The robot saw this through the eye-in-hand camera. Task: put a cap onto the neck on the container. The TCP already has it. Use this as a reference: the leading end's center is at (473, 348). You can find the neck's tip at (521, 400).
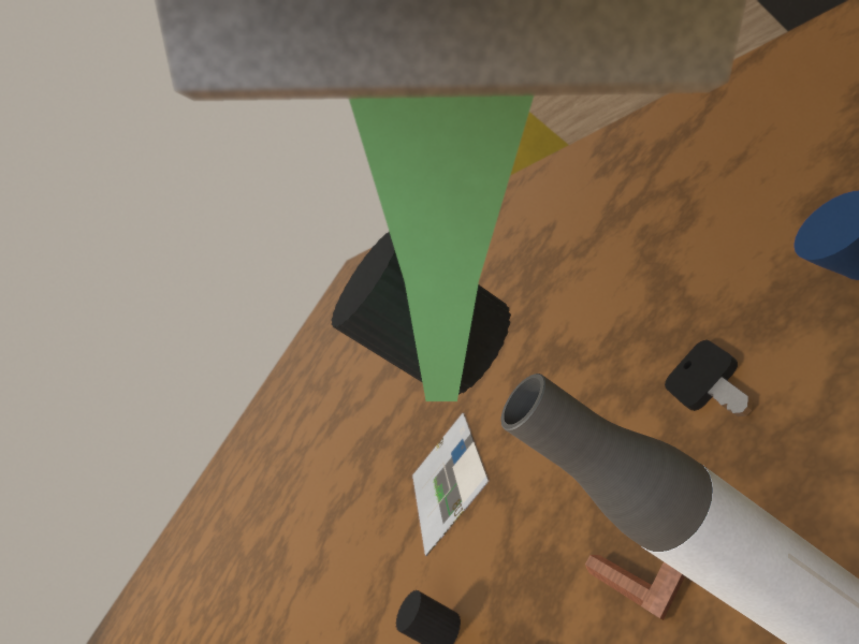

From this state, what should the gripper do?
Swing the cap's back end 5 degrees farther from the camera, pivoting on its leading end. Shift the cap 2.5 mm down in the image and 5.4 mm farther from the camera. Then guide it straight on.
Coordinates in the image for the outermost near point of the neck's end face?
(533, 409)
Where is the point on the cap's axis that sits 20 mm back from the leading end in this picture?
(374, 283)
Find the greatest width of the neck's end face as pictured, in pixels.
66 px
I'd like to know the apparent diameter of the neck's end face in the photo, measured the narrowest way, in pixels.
28 px
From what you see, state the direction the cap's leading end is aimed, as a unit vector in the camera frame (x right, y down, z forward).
[0.79, 0.52, 0.33]
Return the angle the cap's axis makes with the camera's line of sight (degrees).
66 degrees
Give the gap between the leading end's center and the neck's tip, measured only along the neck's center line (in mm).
14.9 mm
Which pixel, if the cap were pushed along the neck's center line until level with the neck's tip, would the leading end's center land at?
(541, 396)
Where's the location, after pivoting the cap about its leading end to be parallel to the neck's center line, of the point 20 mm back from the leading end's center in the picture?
(375, 279)
